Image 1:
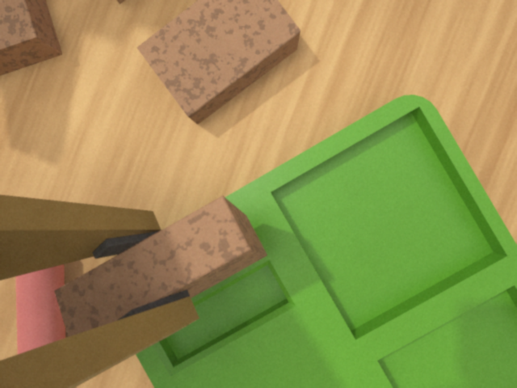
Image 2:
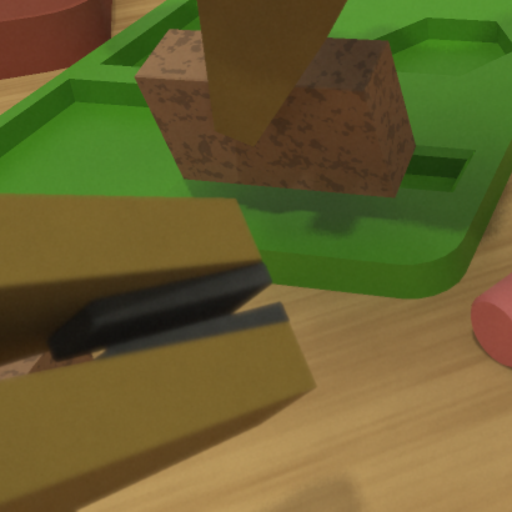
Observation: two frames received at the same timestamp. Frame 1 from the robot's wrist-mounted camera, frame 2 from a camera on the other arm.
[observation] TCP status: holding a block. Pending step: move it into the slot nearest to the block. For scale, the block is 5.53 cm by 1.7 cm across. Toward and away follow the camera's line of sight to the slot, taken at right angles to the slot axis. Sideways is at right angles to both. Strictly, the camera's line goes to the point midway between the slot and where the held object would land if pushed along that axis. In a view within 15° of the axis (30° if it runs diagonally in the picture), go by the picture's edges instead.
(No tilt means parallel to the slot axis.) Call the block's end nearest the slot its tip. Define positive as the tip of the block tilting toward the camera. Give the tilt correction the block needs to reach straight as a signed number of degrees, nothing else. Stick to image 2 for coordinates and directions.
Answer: 14
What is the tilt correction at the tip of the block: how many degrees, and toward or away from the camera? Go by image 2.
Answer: 14° toward the camera
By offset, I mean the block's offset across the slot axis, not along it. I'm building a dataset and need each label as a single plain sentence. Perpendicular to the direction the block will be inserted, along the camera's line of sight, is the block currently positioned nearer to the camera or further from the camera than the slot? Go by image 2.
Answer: It is positioned nearer to the camera.
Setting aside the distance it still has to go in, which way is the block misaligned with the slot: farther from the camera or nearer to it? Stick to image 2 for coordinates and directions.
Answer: Nearer
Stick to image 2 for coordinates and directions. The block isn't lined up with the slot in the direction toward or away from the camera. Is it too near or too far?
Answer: Too near
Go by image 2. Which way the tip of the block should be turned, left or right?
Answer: It should be turned to the left.
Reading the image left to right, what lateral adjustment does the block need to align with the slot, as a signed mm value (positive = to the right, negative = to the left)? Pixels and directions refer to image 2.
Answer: +14.7 mm
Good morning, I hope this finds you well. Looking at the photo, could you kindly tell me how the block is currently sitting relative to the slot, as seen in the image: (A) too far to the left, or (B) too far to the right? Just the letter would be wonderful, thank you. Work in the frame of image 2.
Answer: A
